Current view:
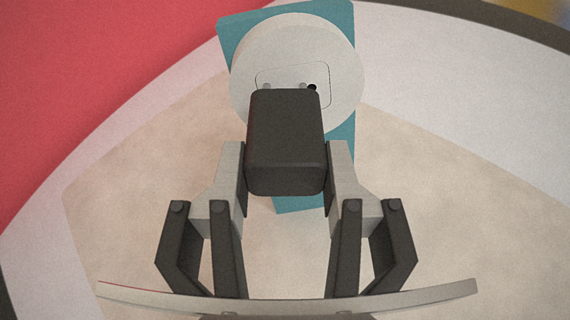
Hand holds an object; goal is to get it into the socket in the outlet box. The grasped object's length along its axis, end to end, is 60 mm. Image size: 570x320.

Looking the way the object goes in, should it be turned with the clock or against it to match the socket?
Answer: Against it

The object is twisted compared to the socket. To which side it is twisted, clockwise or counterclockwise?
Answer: Clockwise

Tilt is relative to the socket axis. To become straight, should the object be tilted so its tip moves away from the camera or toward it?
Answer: It should be tilted so its tip moves away from the camera.

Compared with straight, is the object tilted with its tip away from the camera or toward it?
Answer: It's tilted with its tip toward the camera.

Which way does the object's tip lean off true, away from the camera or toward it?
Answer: Toward

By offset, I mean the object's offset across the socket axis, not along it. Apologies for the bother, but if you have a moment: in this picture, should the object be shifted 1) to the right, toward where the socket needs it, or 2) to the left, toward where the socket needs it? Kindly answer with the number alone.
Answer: 1

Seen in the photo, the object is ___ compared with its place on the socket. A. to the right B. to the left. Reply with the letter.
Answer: B

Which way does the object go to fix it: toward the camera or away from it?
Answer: Away from the camera, 7.3 mm.

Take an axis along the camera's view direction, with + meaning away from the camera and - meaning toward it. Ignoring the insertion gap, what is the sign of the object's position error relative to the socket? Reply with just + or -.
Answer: -

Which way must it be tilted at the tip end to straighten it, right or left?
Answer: left

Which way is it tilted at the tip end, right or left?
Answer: right
